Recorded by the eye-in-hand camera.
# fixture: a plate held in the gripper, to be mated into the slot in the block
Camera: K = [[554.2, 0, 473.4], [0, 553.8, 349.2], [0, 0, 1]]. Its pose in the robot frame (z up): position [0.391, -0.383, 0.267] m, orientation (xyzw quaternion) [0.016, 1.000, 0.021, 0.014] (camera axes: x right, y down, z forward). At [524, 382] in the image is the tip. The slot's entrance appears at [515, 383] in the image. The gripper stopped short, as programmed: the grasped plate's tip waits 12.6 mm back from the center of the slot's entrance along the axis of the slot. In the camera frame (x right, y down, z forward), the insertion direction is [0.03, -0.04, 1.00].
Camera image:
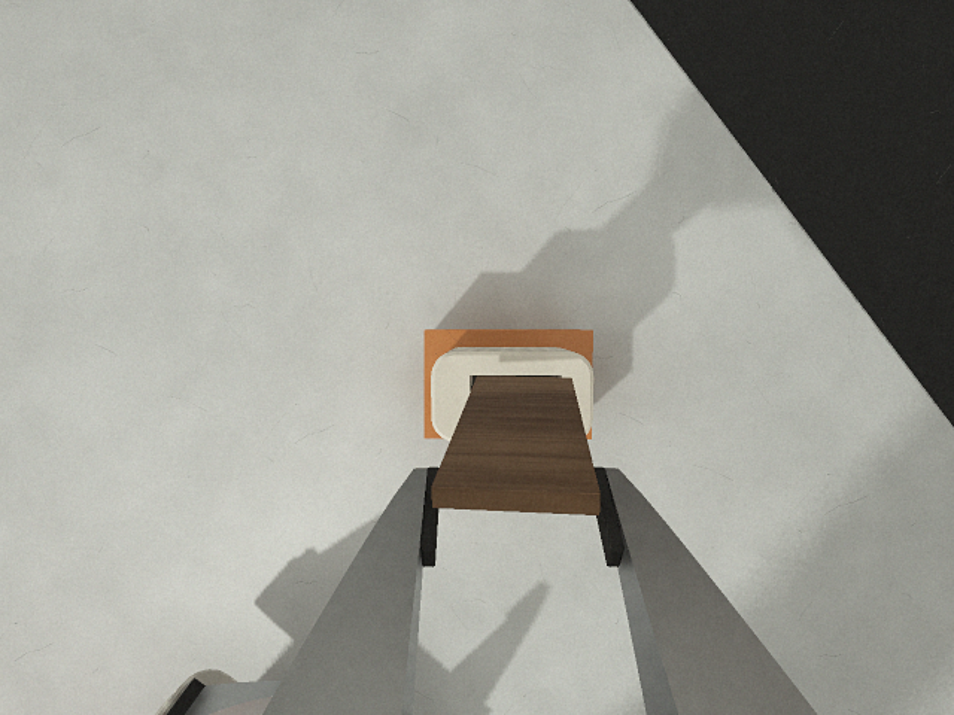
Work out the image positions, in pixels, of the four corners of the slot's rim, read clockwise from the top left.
[469, 375], [561, 375], [561, 392], [469, 391]
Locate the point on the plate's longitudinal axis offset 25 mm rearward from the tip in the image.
[522, 407]
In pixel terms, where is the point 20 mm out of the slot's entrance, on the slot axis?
[518, 390]
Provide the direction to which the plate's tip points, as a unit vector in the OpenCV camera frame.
[0.11, -0.21, 0.97]
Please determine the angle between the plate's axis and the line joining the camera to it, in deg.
15.3
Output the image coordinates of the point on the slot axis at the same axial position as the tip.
[517, 387]
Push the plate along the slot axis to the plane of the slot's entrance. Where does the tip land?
[521, 379]
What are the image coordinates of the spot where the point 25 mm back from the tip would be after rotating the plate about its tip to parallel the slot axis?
[529, 392]
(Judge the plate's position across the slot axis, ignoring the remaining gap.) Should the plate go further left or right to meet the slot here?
left
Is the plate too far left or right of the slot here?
right
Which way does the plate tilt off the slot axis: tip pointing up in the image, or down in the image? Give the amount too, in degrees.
9.4° up
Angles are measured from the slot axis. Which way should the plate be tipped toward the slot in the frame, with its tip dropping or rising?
dropping
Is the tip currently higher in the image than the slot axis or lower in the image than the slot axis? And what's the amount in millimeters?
1.5 mm higher
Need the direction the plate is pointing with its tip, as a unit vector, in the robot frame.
[-0.09, -0.16, -0.98]
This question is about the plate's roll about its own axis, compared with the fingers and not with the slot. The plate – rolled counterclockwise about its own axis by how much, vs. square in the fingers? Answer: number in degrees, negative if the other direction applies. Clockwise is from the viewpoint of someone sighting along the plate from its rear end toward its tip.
0.5
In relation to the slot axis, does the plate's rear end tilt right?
no
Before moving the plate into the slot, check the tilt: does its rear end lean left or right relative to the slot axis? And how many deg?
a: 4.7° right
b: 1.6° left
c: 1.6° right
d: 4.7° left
d
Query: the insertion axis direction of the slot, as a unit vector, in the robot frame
[0.00, 0.00, -1.00]
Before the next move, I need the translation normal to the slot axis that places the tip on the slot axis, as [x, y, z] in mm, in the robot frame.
[2.1, 1.4, 0.0]
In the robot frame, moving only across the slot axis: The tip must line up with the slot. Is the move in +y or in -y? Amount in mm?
1.4 mm +y
